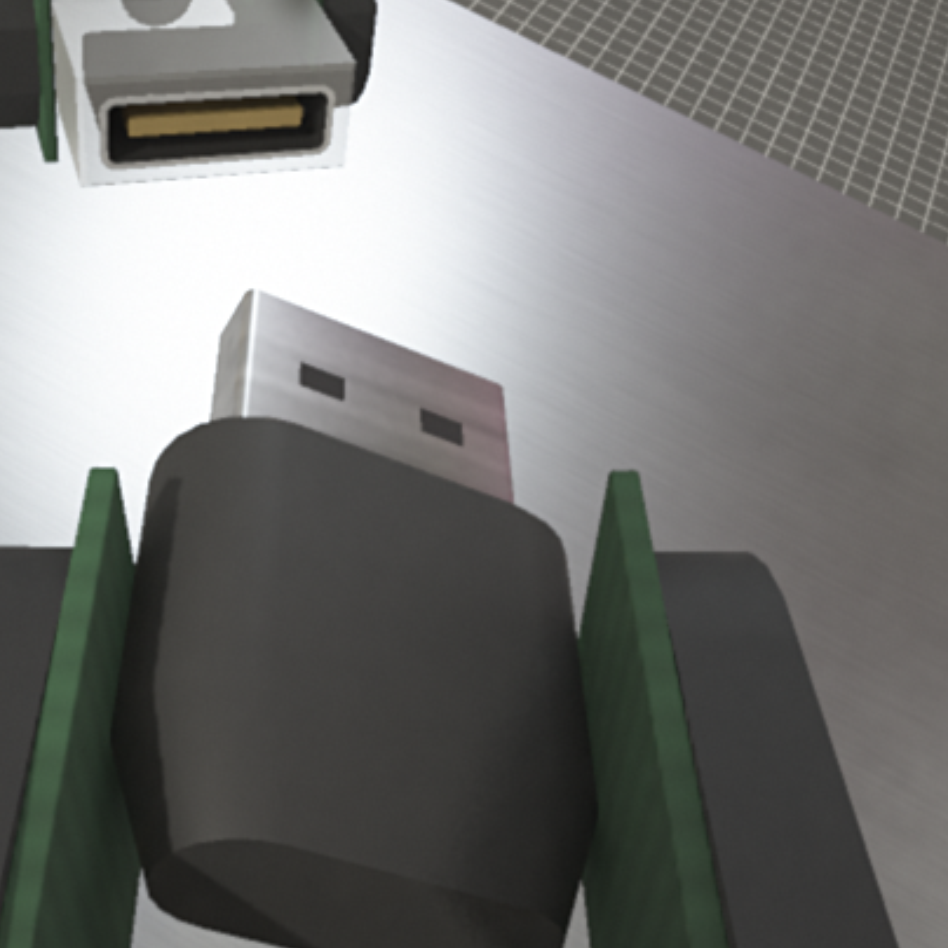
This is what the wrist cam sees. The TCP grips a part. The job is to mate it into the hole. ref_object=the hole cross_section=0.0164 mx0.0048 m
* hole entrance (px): [218, 127]
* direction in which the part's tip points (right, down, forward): [0.02, -0.70, 0.71]
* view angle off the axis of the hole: 31 deg
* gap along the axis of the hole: 31.0 mm
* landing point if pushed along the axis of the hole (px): [236, 101]
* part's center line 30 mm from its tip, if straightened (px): [581, 810]

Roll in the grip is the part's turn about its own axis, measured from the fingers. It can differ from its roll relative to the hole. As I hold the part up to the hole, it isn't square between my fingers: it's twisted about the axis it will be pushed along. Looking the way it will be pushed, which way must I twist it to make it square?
Counterclockwise

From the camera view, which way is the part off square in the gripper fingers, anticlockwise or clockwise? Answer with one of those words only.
clockwise

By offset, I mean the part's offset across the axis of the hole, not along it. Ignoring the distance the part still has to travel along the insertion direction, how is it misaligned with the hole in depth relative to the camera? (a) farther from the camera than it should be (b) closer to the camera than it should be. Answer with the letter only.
b

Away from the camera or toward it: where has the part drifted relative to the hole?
Toward it

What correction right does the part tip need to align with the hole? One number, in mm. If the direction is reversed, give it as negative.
-2.0

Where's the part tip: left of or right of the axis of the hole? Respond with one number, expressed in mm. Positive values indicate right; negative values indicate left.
2.0

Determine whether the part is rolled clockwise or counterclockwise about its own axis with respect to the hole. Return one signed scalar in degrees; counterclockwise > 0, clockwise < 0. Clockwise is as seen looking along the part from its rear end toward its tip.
-21
